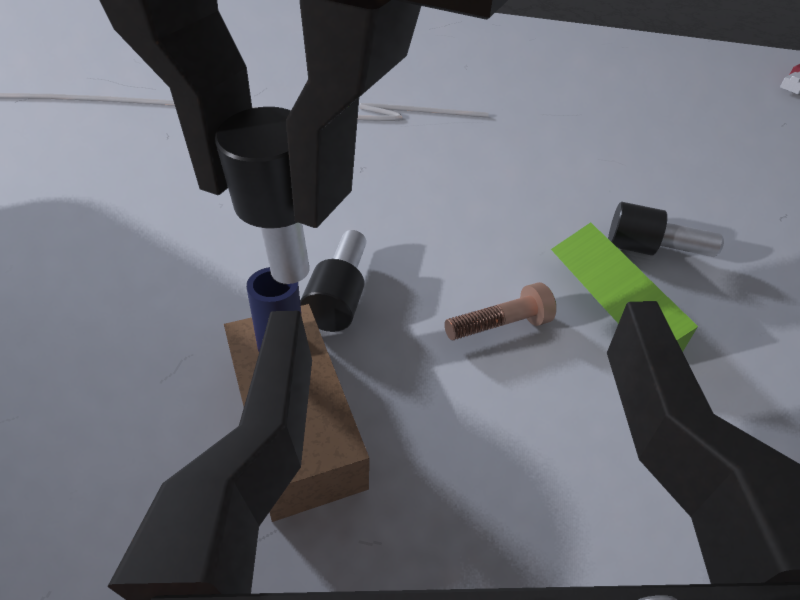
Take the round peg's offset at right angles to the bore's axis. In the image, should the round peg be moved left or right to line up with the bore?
Left
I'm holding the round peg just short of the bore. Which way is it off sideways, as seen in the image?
Right.
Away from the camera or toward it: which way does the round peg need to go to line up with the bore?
away
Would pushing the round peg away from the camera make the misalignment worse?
No
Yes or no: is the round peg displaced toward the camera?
Yes
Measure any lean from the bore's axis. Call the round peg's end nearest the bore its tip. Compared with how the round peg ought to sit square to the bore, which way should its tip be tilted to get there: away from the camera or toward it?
Toward it
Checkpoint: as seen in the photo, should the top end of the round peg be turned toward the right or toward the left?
right
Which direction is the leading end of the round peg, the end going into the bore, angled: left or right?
right
